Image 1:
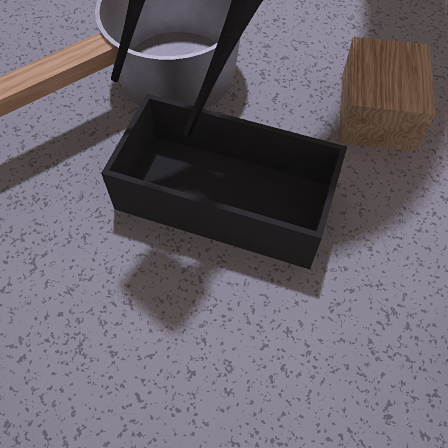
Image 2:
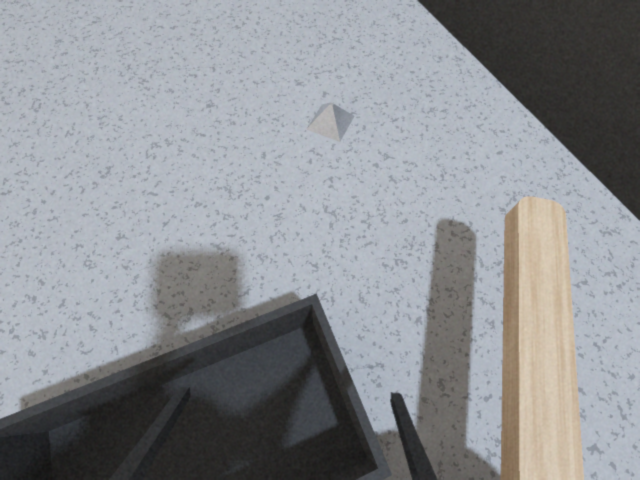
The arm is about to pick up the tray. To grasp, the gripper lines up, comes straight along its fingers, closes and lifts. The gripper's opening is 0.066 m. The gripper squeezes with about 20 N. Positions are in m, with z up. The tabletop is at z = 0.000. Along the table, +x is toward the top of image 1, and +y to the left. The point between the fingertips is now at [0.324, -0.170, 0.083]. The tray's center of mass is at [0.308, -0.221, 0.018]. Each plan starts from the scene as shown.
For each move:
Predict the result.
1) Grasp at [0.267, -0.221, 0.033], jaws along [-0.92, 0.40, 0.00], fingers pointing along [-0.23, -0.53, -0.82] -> It's held firmly, and lifts cleanly.
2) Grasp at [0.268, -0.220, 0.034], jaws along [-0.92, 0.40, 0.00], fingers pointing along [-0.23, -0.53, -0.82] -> It's held firmly, and lifts cleanly.
